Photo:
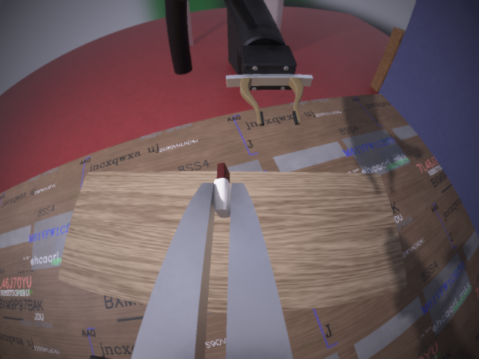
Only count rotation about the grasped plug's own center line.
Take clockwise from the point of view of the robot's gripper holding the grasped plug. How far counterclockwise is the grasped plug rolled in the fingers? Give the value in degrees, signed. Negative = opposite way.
15
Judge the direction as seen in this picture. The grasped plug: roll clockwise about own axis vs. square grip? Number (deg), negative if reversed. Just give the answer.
-15
